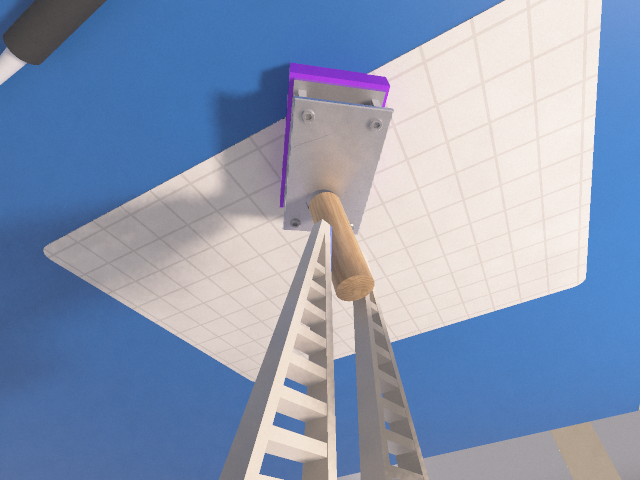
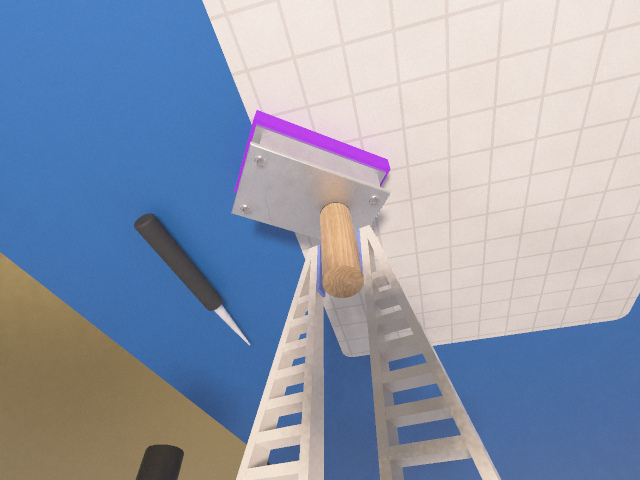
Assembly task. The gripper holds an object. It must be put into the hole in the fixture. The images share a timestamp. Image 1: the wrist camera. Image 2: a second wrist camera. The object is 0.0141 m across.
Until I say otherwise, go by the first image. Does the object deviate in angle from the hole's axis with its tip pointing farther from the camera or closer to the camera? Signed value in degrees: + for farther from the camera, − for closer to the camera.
0
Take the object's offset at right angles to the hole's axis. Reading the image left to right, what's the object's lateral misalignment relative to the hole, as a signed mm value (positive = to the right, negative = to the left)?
+0.7 mm
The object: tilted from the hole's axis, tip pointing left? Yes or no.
yes
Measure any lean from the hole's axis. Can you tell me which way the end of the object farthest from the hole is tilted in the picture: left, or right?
Right
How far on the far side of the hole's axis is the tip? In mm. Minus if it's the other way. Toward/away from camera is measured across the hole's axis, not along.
-0.2
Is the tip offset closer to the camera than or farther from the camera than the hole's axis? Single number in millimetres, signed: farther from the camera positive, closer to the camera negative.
-0.2
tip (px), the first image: (324, 205)
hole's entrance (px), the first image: (322, 202)
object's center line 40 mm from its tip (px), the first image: (349, 271)
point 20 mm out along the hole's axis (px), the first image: (325, 233)
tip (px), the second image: (335, 216)
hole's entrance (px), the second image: (335, 215)
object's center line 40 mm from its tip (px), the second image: (341, 268)
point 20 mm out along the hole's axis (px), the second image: (336, 244)
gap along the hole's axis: 2.2 mm
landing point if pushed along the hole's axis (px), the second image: (335, 214)
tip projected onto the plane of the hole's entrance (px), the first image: (324, 202)
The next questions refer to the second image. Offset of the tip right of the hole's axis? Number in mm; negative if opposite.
0.0
